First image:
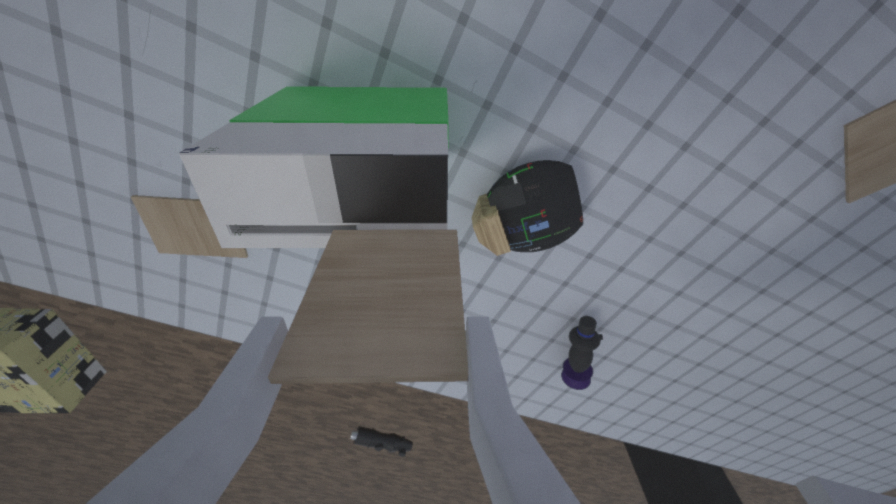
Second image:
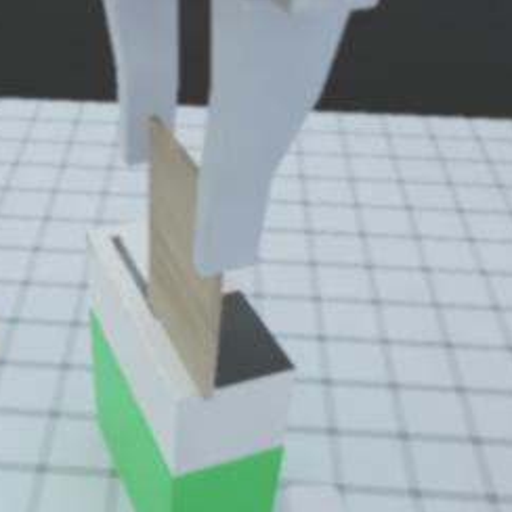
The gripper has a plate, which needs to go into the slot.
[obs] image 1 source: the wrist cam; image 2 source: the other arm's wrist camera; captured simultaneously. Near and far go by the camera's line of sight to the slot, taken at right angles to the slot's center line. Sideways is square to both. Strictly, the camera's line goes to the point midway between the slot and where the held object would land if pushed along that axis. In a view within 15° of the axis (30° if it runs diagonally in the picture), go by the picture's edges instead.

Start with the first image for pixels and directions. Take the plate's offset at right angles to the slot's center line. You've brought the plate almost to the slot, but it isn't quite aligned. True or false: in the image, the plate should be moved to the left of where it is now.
True
